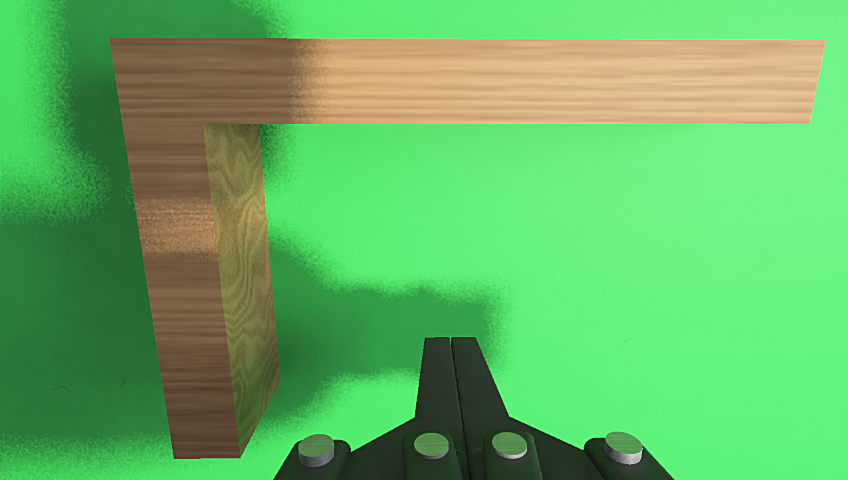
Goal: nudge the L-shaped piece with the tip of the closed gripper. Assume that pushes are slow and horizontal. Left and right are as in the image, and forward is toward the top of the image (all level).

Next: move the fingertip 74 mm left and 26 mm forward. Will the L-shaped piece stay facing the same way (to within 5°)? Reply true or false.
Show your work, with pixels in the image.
The push goes from [449, 380] to [86, 267].
In the image, it goes mostly left.
The center of mass is at [368, 162]. Projected to the push's height, it's at [363, 166].
The push's line passes below the center of mass.
Pushing left, below the center of mass, turns it clockwise.
Answer: false
